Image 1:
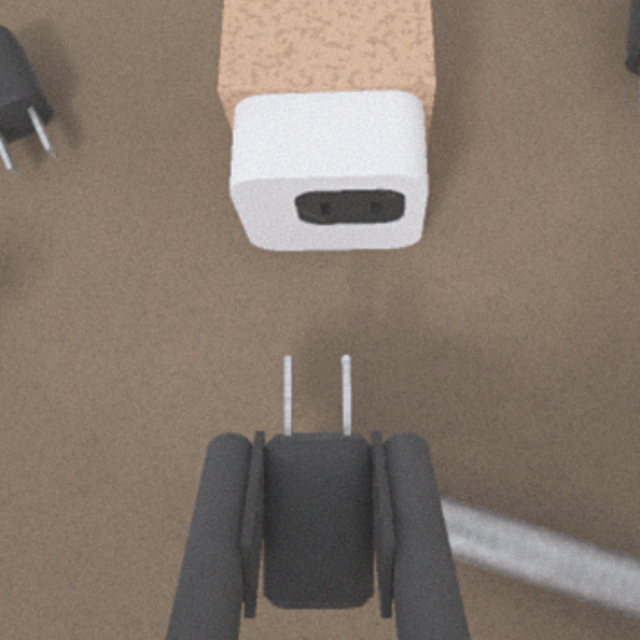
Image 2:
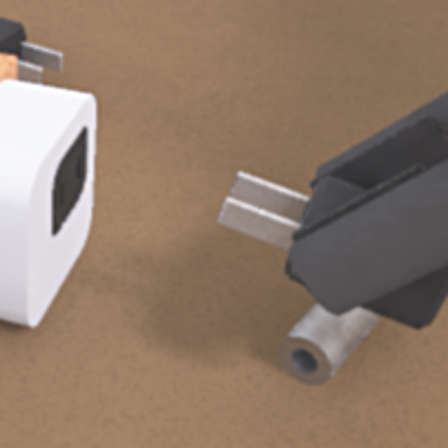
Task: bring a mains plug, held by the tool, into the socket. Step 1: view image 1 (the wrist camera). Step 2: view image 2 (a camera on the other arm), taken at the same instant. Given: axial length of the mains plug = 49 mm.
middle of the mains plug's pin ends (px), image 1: [317, 356]
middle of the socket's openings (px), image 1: [350, 208]
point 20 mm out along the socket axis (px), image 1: [351, 282]
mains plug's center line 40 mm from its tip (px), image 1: [318, 548]
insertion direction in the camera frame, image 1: [0.01, -0.92, 0.39]
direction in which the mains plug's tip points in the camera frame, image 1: [-0.01, -0.98, 0.20]
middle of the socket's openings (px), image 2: [70, 181]
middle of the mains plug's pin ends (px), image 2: [228, 196]
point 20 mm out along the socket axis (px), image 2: [147, 198]
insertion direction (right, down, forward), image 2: [-0.91, -0.20, 0.37]
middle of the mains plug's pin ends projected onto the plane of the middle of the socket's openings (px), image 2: [61, 161]
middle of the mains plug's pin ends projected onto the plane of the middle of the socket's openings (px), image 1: [318, 191]

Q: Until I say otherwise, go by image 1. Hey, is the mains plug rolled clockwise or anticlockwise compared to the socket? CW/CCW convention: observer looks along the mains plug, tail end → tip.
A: clockwise

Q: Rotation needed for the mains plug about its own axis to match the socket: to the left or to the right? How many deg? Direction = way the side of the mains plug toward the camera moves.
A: left, 4°

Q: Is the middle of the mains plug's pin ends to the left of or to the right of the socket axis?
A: left

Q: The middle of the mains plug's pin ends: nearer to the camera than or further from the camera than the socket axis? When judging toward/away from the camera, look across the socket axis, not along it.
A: nearer

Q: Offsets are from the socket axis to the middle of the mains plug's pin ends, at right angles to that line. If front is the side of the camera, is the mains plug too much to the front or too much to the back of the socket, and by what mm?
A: Too much to the front, 10 mm.

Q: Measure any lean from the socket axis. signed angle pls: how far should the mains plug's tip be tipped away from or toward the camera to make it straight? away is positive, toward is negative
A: +11°

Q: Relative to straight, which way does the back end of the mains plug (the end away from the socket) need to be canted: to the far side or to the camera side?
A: Camera side

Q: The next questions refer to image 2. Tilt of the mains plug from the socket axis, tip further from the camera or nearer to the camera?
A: nearer
